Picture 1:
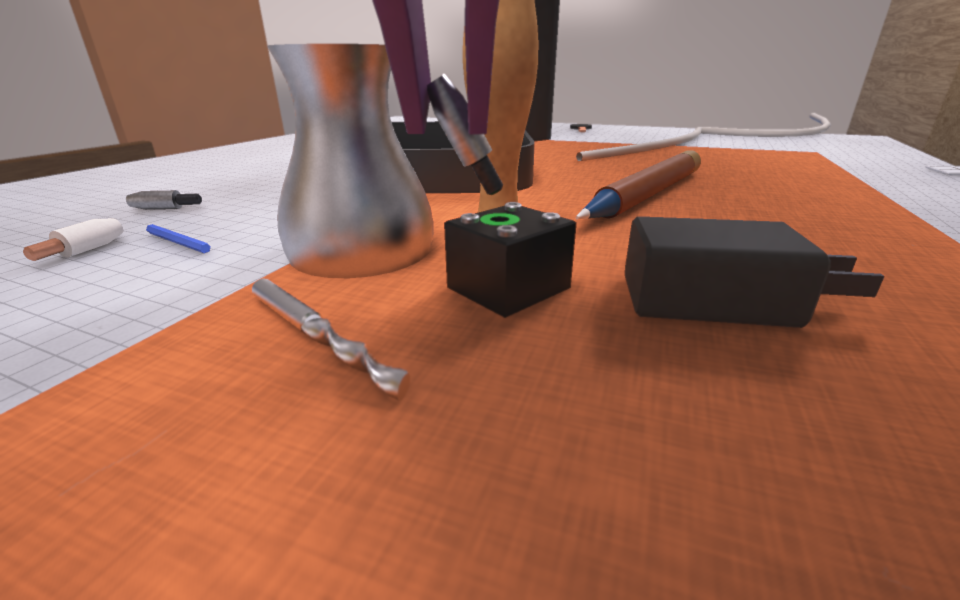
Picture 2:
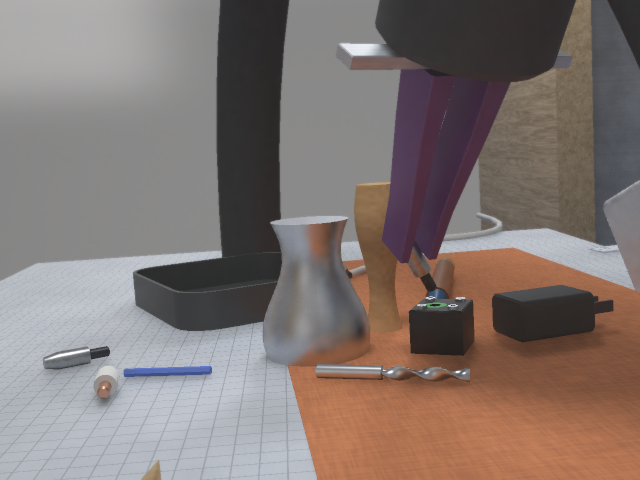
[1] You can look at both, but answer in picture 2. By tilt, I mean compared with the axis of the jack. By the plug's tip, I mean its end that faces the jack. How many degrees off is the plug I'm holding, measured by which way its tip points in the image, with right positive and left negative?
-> 24°
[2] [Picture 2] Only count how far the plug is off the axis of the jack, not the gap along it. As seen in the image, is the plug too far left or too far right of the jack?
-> Too far left
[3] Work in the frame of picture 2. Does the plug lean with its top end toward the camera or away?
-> toward
